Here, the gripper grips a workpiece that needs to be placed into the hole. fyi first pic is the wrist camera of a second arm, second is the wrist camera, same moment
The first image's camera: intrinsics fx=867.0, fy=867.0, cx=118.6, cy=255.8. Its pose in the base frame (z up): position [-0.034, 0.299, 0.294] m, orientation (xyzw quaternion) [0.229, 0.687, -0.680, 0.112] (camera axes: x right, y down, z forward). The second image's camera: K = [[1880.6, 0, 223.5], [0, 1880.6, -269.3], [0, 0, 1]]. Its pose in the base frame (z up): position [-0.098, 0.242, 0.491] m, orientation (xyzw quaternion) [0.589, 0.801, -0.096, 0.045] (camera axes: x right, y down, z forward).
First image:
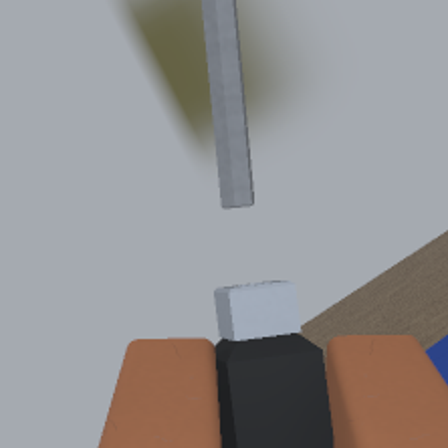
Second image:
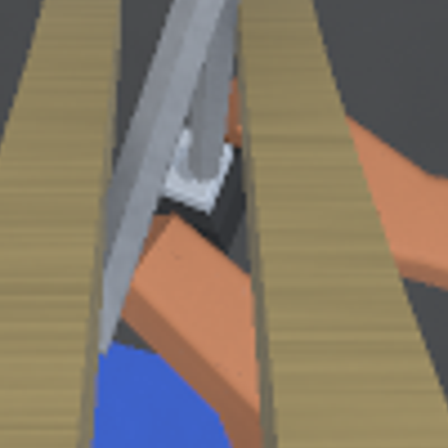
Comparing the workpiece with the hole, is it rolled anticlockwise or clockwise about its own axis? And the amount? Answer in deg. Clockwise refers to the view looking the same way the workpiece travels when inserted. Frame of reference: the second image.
anticlockwise, 4 degrees

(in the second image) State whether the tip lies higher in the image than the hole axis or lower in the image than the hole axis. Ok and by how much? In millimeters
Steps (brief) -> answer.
Tip at (205, 166), hole at (191, 162)
Gap along the axis ≈ 8.3 mm
Pushed straight in, it lands at (210, 183)
Its miss has a component of 21.1 px toward the bottom of the picture
Scale that way ≈ 8.93 px/mm
Offset = 21.1 / 8.93 = 2.4 mm
Answer: lower, 2.4 mm

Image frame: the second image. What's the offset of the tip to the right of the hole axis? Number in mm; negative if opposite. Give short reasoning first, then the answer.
Tip at (205, 166), hole at (191, 162)
Gap along the axis ≈ 8.3 mm
Pushed straight in, it lands at (210, 183)
Its miss has a component of 19.5 px to the right
Scale that way ≈ 8.88 px/mm
Offset = 19.5 / 8.88 = 2.2 mm
Answer: 2.2

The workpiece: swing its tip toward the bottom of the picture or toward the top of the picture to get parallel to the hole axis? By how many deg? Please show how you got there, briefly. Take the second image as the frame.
Tip at (205, 166)
50 mm back along its center line: (213, 50)
If it were straight, that would be at (160, 32)
The difference has a component of 17.8 px toward the bottom of the picture
At about 11.58 px/mm, that's 17.8 / 11.58 = 1.5 mm
Its tail end leans asin(1.5 / 50) = 2° that way, so its tip points toward the top of the picture
Answer: down, 2 degrees
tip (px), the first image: (238, 207)
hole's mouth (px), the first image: (252, 284)
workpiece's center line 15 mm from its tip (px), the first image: (224, 61)
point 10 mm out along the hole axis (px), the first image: (241, 192)
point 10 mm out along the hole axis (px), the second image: (183, 141)
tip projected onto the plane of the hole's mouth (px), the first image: (248, 286)
